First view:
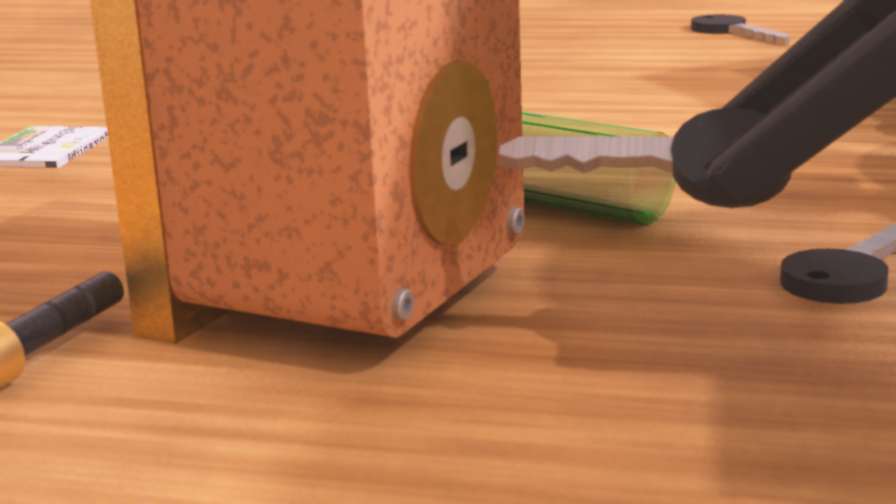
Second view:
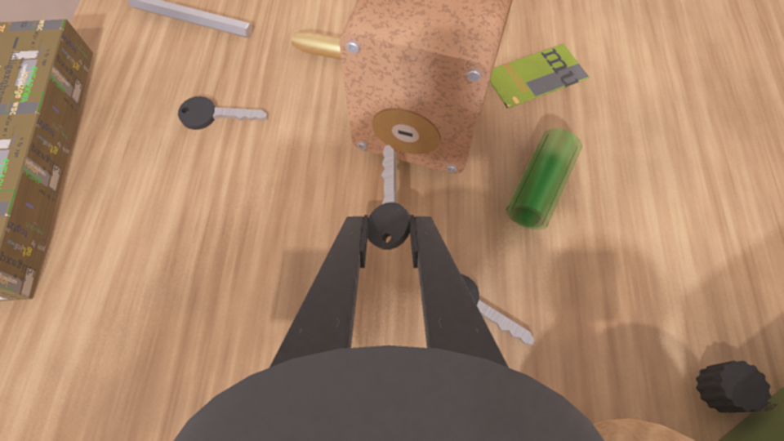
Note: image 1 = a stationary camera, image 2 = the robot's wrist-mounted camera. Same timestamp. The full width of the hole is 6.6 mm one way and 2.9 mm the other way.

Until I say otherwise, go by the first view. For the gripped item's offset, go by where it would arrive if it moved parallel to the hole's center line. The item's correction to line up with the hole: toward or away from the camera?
Away

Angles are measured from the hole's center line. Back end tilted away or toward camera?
away

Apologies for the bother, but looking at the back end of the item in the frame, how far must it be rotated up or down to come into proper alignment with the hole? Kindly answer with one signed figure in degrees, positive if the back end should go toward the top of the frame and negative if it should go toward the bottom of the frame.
-5°
